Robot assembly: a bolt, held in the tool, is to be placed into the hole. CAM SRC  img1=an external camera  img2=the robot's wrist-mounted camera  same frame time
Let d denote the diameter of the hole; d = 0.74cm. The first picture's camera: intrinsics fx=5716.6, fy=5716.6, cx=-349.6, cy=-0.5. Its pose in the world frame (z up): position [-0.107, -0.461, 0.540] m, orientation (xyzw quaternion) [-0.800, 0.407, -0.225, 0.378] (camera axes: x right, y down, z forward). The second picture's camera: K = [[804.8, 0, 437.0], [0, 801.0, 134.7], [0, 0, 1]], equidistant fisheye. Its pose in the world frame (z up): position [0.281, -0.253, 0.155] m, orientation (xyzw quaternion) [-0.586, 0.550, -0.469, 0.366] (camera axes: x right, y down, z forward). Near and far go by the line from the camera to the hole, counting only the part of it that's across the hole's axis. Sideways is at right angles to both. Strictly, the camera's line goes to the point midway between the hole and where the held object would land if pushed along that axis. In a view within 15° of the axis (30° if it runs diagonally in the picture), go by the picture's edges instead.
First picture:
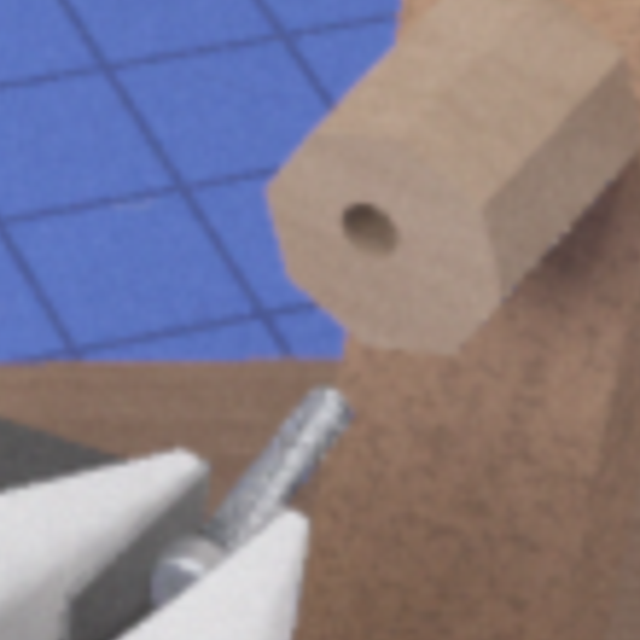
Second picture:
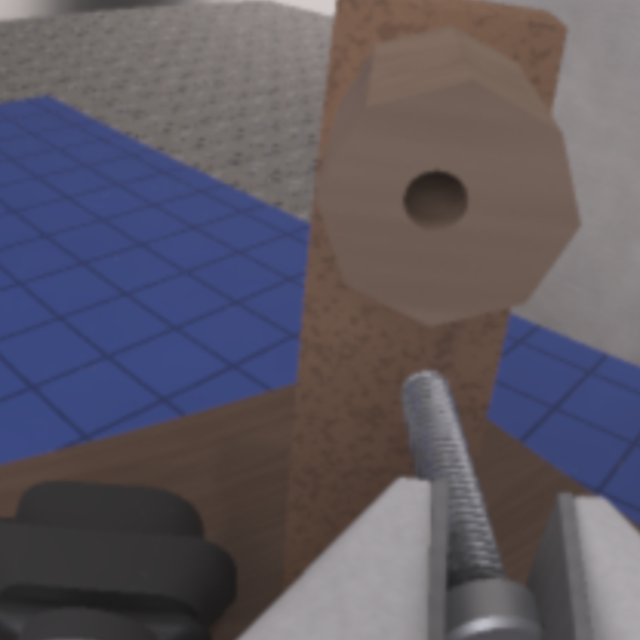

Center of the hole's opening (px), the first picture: (370, 230)
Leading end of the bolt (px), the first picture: (329, 408)
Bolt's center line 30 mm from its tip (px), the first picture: (221, 546)
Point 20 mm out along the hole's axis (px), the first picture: (284, 321)
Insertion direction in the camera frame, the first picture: [0.57, -0.48, 0.67]
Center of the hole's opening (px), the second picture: (436, 200)
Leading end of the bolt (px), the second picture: (425, 390)
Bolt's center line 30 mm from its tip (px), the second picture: (469, 570)
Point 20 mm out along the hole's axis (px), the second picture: (445, 283)
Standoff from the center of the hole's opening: 6.9 mm
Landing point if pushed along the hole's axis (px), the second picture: (423, 358)
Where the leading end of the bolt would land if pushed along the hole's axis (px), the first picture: (358, 376)

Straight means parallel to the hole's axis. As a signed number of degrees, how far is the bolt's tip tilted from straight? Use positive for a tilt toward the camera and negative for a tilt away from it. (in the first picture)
-5.2°

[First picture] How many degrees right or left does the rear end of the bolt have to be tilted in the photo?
3.0° left.

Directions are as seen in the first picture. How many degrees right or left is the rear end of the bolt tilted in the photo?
3.0° right.

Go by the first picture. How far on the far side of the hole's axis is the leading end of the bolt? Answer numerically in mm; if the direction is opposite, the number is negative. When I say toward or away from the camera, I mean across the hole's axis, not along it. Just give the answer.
18.8

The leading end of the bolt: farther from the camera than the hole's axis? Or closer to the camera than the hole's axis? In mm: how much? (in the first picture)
Farther, 18.8 mm

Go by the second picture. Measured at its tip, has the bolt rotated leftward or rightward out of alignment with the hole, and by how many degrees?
Leftward, 5.5°

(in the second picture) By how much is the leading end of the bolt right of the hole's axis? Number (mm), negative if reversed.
-2.9

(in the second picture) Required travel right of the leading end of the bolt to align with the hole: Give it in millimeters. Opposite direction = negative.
2.9
